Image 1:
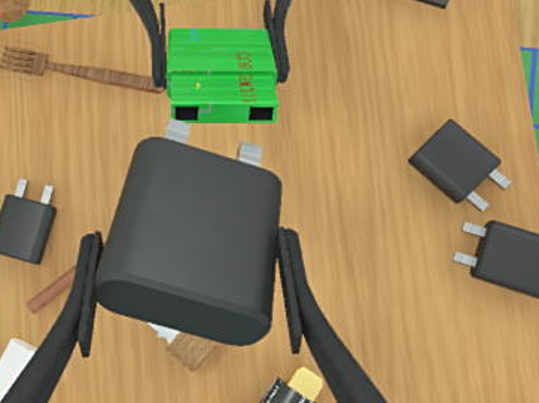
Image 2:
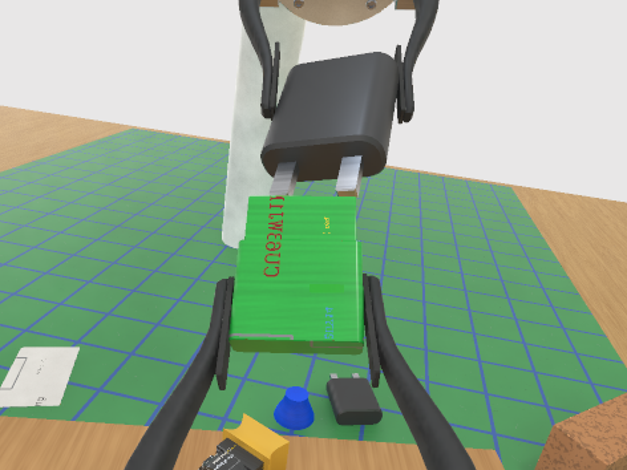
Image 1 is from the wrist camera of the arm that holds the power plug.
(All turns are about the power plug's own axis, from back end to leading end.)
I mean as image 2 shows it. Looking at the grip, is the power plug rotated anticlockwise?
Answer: Yes
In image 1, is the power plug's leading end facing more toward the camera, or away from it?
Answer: Away
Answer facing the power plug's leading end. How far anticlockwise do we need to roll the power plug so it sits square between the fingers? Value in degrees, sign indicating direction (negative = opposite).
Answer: -17
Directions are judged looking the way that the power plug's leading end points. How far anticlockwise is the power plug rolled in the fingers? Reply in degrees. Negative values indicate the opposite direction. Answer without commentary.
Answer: -17
